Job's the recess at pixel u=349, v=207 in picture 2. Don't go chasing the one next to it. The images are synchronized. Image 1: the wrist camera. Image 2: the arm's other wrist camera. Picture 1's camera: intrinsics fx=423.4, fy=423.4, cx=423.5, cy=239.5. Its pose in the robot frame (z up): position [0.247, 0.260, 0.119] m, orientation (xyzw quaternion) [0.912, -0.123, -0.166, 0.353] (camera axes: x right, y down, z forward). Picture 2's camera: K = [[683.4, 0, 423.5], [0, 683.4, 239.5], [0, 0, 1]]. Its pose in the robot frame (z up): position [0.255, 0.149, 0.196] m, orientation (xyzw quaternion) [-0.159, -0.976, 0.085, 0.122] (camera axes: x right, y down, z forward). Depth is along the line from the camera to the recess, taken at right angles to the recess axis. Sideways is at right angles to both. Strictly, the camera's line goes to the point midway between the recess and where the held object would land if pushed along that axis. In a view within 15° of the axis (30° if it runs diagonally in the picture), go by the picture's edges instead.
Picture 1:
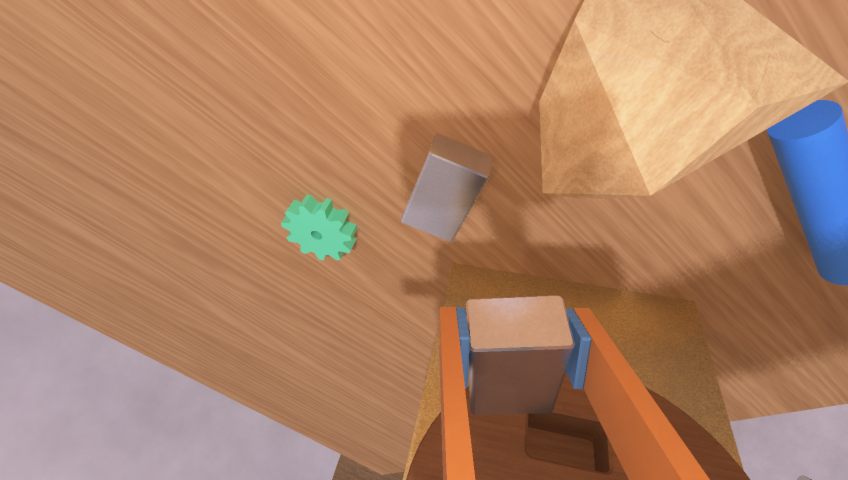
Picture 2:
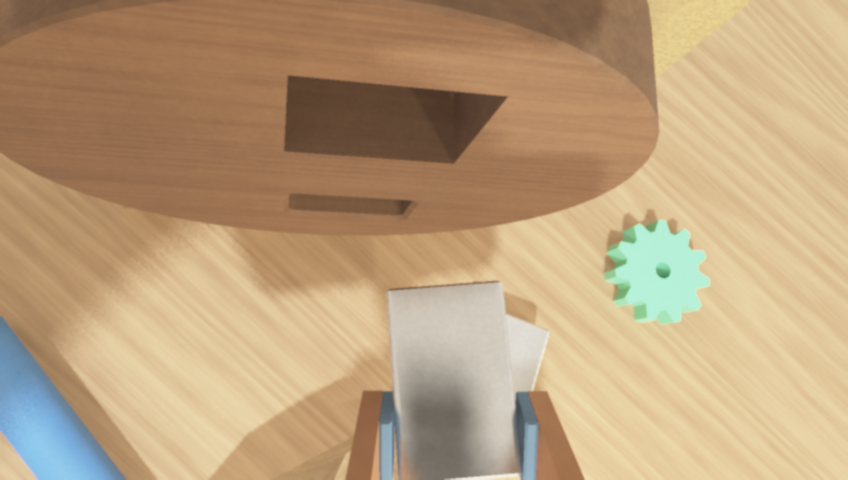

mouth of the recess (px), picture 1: [567, 437]
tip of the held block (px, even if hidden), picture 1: [509, 390]
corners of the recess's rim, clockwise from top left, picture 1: [529, 406], [606, 422], [611, 473], [526, 454]
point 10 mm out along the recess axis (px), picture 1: [575, 424]
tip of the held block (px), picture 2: [443, 290]
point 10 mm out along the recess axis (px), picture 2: [348, 255]
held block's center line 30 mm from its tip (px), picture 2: [455, 436]
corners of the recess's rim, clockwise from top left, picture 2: [289, 194], [415, 201], [401, 219], [288, 213]
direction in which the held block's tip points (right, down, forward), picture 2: [-0.08, -0.97, 0.24]
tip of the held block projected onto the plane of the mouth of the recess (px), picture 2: [442, 217]
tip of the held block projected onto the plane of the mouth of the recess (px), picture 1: [502, 412]
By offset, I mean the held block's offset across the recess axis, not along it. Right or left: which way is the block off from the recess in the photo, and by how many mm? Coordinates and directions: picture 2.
Right, 20 mm
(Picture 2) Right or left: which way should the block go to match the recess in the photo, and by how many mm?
Left, 20 mm
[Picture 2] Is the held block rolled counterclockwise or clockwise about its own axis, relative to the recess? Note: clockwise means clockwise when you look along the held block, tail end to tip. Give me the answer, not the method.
counterclockwise
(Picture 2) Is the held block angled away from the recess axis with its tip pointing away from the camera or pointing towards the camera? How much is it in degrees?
away, 2°
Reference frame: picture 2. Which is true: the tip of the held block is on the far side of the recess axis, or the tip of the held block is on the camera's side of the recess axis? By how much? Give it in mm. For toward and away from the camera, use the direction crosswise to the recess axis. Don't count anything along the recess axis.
far side, 7 mm
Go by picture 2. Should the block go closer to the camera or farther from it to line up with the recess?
Closer
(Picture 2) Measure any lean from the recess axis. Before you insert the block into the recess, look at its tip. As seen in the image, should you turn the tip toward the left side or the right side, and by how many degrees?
The right side, 5 degrees
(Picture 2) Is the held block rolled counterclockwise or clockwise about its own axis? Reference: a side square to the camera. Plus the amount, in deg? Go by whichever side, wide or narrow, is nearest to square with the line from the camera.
clockwise, 3°
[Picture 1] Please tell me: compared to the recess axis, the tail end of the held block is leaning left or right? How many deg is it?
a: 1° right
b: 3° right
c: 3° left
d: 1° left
c
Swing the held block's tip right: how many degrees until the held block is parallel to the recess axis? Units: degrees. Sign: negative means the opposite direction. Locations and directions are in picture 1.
-3
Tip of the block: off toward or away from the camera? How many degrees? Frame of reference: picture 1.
Away, 4°
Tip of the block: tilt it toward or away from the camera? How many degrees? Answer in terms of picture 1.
Toward, 4°
